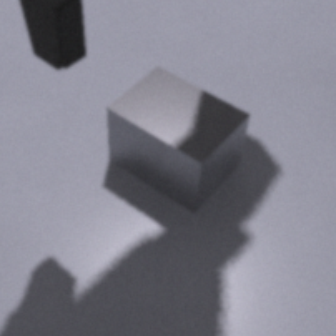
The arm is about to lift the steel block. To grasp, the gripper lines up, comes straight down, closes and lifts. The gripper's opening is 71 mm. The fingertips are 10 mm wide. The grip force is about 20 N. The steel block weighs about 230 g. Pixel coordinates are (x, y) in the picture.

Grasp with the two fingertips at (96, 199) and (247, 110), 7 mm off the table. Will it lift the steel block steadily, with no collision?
Yes.
